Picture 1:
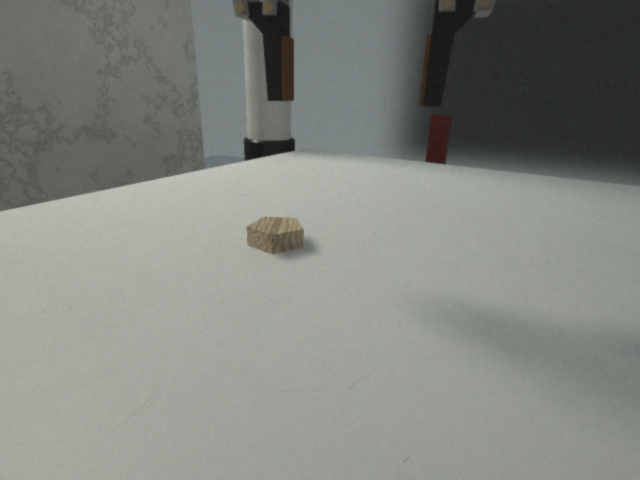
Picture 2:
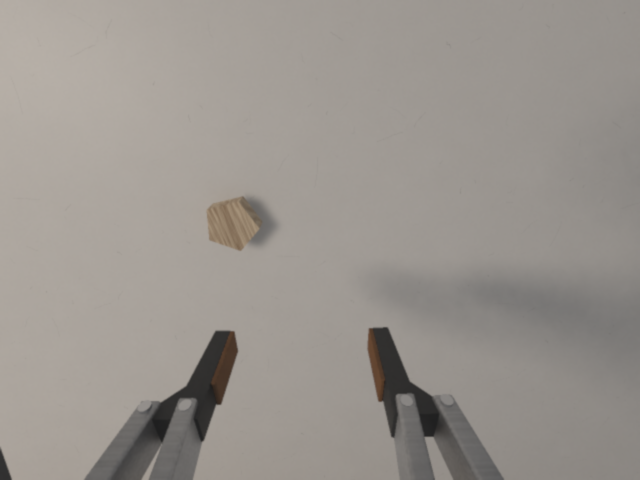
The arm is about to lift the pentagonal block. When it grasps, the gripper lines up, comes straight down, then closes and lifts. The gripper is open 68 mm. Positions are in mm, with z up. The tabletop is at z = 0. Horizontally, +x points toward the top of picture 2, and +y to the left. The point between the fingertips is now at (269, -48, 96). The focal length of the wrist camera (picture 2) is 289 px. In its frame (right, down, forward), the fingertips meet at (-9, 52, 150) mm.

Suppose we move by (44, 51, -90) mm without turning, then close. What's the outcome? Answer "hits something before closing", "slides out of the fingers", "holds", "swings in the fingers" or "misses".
holds

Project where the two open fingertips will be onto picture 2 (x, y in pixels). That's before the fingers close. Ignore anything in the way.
(190, 204) and (283, 202)

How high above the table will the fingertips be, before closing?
6 mm

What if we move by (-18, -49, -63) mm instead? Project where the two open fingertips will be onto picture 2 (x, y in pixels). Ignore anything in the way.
(326, 295) and (417, 293)

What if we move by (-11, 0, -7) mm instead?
(242, 345) and (364, 342)
